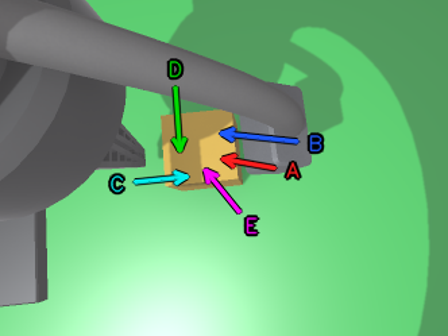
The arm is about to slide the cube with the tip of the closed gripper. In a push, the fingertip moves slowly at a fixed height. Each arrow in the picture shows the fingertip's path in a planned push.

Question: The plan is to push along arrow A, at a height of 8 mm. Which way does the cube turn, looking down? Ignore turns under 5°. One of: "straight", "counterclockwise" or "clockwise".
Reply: straight
